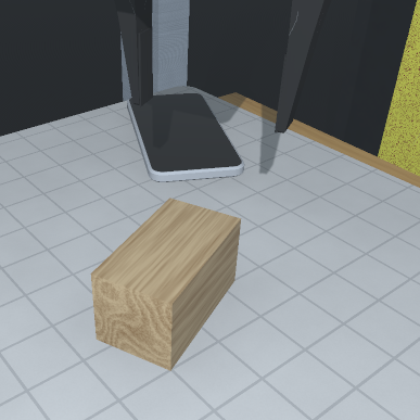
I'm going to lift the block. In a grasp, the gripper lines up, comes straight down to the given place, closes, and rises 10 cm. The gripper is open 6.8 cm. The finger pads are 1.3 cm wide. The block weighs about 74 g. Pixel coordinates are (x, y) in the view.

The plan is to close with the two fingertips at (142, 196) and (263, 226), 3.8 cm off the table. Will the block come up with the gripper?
Yes.
